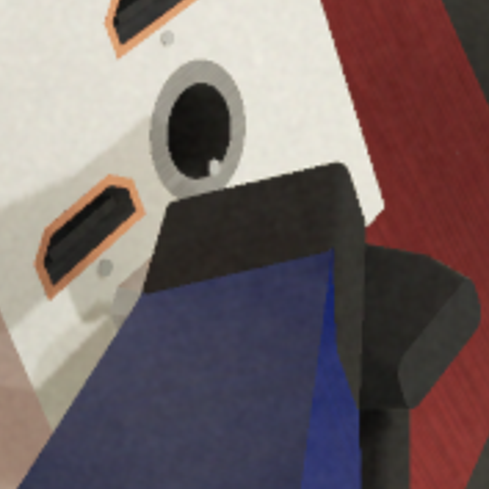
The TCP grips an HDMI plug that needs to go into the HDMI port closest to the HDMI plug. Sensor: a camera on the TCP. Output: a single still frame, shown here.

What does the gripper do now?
Tilt the HDMI plug's tail end 4° up in the image, pivoting on its tip. Shift the HDMI plug 4.4 mm up in the image and 3.4 mm toward the camera. Then push it straight in.

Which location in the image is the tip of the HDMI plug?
(151, 276)

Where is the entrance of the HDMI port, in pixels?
(88, 228)

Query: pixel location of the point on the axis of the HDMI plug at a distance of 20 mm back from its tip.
(287, 306)

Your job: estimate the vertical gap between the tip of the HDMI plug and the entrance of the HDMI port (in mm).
7.6
